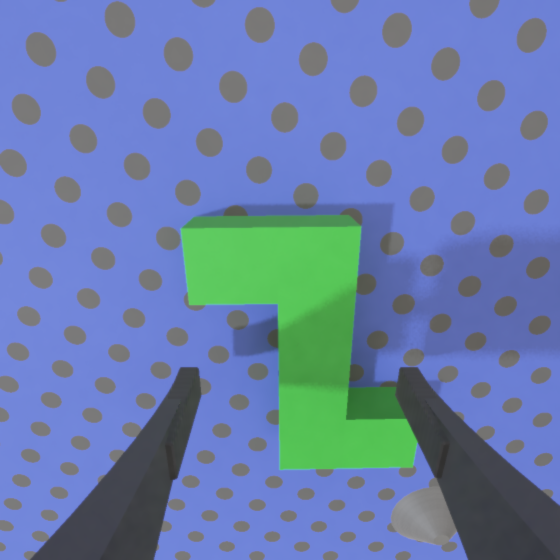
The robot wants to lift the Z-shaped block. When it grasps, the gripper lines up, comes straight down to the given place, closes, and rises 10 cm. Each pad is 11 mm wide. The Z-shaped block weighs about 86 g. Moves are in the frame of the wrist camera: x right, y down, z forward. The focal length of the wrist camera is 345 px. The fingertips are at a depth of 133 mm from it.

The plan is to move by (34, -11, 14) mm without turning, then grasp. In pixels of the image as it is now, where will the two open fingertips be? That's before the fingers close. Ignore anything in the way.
(287, 346) and (464, 346)

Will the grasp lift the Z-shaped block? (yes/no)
no

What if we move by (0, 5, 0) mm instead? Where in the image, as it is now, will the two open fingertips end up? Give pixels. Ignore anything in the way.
(200, 395) and (396, 394)

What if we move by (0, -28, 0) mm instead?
(200, 308) and (396, 309)

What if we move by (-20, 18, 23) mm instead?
(169, 406) and (336, 406)

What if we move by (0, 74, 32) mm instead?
(216, 516) and (374, 514)

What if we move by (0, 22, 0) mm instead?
(200, 437) and (396, 436)
